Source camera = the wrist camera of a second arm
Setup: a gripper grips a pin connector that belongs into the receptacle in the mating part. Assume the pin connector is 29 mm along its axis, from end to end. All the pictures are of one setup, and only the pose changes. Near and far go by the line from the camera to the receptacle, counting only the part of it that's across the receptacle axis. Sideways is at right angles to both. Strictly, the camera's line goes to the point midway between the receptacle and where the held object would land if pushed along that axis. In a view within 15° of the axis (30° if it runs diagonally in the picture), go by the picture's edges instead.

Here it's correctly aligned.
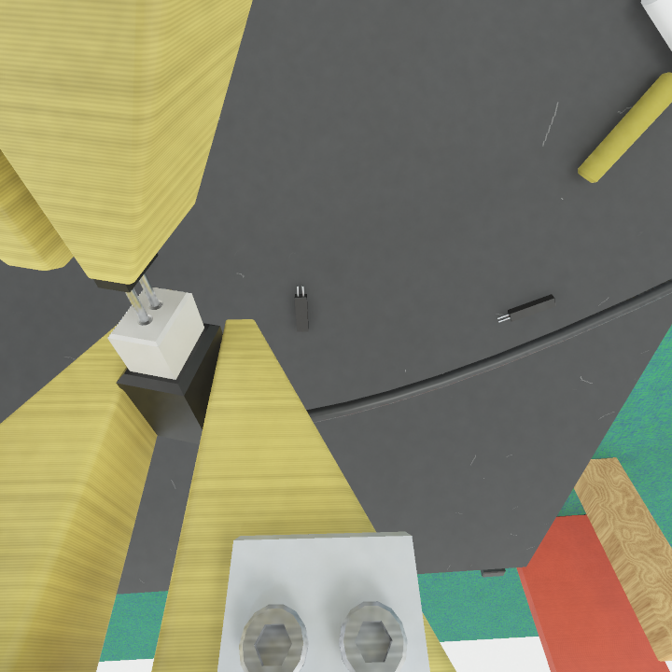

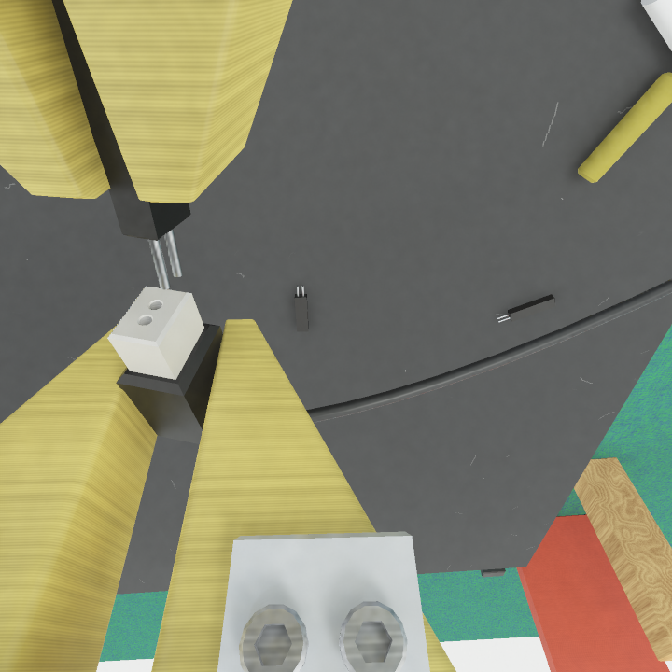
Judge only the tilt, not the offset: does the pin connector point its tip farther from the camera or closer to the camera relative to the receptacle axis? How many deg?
9° closer
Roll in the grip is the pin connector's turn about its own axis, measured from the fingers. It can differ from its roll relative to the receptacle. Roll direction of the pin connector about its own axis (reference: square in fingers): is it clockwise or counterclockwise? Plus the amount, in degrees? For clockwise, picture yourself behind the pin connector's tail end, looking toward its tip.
4° clockwise
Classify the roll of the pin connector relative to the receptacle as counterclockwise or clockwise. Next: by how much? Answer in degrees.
1° clockwise

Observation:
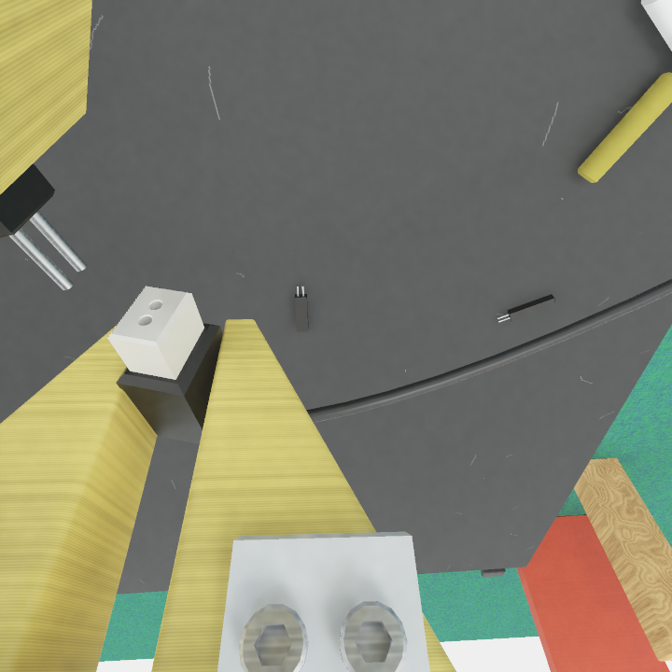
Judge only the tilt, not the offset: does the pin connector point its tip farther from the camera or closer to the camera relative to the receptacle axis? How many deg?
12° closer
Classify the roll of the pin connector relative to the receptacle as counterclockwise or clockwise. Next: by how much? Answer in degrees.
9° counterclockwise
